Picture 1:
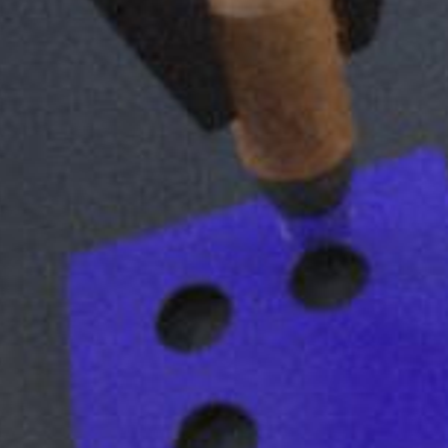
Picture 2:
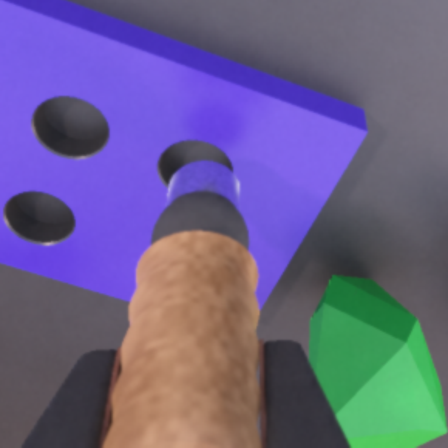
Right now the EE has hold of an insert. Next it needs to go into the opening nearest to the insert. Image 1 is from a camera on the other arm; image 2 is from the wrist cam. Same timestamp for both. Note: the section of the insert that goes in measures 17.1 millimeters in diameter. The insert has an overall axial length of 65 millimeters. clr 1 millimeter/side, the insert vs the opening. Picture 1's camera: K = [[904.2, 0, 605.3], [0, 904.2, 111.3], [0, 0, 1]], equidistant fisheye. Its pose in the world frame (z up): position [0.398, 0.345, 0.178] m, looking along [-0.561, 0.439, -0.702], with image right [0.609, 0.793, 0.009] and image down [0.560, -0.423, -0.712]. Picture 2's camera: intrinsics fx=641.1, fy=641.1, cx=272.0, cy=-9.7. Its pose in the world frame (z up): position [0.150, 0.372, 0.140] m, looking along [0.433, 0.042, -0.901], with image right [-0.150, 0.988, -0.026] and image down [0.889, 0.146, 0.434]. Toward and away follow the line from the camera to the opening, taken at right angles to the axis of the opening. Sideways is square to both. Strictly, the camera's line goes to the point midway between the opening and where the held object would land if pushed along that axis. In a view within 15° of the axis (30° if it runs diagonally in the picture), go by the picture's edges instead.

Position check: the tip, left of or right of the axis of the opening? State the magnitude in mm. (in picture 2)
Right, 3.2 mm
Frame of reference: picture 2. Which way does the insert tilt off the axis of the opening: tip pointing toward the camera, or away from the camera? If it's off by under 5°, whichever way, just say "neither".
neither
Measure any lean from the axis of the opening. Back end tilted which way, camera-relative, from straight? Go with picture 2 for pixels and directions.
Toward the camera.
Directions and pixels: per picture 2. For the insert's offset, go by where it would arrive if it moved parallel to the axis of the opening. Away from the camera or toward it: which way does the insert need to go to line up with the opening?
away
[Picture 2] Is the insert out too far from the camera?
No
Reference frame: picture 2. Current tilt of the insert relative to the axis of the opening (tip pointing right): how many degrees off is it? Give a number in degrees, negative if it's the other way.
-3
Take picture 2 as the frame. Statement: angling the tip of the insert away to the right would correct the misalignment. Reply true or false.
true
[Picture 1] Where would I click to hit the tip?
x=318, y=222
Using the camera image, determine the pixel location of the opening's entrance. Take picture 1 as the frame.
x=327, y=275
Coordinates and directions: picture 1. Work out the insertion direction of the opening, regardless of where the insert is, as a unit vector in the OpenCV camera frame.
[-0.01, 0.71, 0.70]
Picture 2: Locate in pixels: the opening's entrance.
x=195, y=170
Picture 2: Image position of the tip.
x=204, y=187
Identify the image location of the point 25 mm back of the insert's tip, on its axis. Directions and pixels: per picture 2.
x=197, y=271
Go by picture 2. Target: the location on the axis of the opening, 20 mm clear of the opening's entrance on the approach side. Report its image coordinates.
x=183, y=228
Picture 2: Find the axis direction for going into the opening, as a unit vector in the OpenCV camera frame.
[0.03, -0.43, 0.90]
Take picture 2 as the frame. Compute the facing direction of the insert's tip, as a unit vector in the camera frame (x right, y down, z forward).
[-0.04, -0.42, 0.91]
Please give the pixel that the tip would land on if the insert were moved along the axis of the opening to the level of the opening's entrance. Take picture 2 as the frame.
x=210, y=155
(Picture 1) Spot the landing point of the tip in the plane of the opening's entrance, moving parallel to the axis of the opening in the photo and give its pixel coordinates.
x=330, y=253
